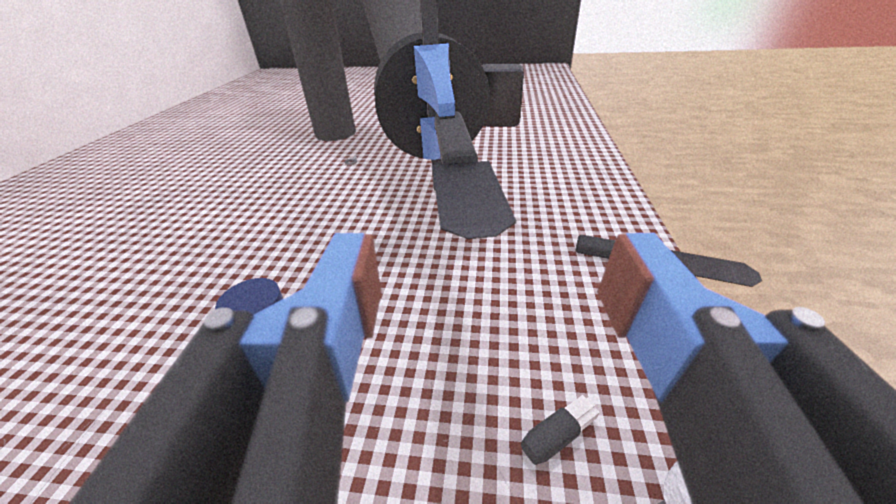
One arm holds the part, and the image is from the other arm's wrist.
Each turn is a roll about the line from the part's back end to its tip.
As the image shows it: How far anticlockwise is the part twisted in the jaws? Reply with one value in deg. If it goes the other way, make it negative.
0
